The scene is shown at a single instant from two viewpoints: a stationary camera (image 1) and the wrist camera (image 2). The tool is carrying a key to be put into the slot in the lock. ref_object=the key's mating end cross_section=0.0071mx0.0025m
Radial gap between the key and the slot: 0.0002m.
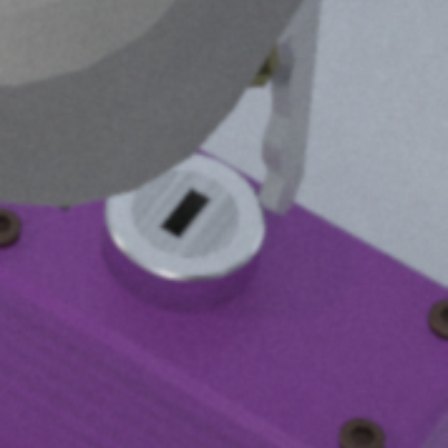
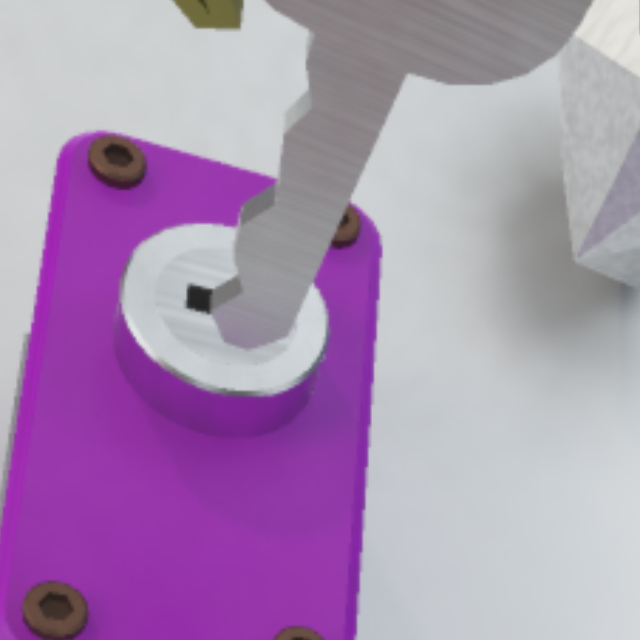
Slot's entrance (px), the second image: [227, 306]
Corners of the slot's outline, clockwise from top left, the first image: [190, 187], [211, 199], [179, 239], [158, 227]
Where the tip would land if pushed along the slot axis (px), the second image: [219, 407]
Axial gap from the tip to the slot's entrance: 11.0 mm
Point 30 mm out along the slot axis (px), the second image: [282, 72]
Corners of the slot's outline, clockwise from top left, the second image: [188, 283], [269, 304], [267, 329], [185, 308]
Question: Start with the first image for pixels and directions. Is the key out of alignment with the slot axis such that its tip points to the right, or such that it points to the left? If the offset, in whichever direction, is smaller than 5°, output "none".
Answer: none
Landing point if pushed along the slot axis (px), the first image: [267, 258]
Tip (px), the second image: [237, 336]
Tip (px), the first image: [278, 206]
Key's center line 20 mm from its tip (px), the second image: [309, 165]
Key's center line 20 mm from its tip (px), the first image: [289, 85]
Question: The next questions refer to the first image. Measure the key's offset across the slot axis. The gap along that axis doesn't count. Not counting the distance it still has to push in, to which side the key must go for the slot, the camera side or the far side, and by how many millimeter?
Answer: To the far side, 4.2 mm.
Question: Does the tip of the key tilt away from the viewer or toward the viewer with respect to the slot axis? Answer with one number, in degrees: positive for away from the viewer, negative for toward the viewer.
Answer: -8.9
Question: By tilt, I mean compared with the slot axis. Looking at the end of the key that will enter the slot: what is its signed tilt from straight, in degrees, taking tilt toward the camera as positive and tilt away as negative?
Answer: 8.9°
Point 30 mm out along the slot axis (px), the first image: [210, 65]
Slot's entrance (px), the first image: [185, 213]
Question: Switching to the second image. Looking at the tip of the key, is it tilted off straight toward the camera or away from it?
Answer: Toward
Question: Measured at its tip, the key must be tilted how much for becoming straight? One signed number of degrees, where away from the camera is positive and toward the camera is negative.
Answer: +7.5°
